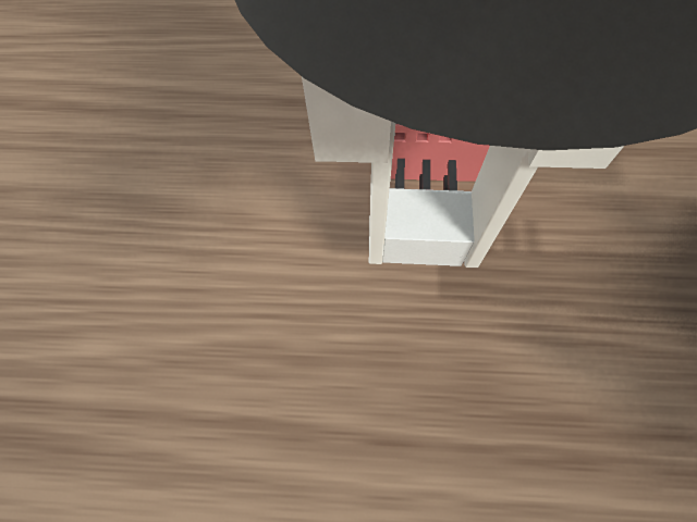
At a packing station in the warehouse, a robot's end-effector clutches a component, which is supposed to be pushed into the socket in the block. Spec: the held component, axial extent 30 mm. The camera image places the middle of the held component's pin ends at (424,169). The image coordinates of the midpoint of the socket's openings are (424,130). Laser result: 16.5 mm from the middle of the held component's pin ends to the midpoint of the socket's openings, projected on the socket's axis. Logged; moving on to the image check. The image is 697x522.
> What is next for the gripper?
It's lined up and straight, so slide it straight in.

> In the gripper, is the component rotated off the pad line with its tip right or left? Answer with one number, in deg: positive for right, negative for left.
1

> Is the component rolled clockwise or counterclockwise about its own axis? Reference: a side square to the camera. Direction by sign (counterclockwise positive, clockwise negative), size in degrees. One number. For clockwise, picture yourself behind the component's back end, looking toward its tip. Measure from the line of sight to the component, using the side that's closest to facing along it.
-7

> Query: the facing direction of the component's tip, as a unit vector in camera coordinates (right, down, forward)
[0.06, -0.91, 0.41]

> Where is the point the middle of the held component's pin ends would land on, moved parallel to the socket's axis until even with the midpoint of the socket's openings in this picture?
(423,129)

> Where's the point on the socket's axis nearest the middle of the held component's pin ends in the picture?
(424,169)

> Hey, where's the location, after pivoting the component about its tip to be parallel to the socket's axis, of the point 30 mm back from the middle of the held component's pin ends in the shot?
(426,252)
